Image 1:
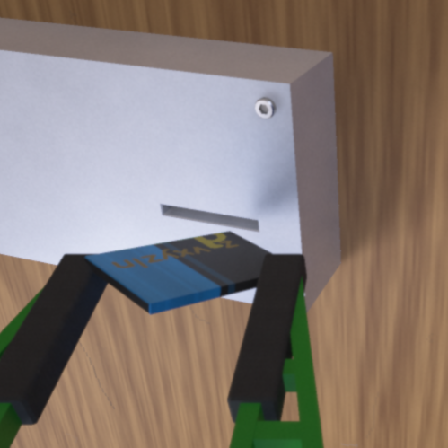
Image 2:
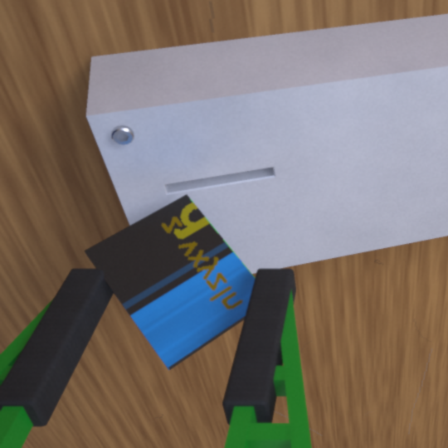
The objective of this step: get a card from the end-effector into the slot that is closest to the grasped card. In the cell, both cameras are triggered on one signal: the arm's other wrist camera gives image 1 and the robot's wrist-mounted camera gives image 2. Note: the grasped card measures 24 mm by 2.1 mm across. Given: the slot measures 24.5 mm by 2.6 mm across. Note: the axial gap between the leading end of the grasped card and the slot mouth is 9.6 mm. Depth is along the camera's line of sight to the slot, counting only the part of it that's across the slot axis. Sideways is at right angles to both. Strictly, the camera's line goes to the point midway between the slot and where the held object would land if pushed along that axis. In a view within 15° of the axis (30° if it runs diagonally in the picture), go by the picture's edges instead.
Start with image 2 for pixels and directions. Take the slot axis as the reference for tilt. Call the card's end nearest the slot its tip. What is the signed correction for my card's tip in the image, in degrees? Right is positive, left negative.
28°
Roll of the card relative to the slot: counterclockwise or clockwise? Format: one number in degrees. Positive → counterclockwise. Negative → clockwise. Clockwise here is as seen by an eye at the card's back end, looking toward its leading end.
0
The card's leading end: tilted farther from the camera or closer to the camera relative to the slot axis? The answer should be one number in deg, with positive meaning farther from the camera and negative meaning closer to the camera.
-11
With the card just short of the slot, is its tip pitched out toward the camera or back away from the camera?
Out toward the camera
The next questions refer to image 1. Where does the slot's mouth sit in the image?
[209, 217]
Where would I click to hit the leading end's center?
[263, 252]
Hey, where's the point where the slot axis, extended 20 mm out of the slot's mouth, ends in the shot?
[158, 264]
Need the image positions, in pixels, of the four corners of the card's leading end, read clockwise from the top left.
[230, 230], [300, 267], [299, 277], [230, 239]
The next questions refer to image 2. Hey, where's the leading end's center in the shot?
[137, 223]
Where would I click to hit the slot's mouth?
[220, 180]
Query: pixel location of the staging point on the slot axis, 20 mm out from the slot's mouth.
[228, 242]
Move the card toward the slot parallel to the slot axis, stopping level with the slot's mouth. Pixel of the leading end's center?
[137, 194]
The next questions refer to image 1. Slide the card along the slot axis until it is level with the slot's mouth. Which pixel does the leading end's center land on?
[283, 230]
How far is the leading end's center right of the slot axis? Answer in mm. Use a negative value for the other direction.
13.7
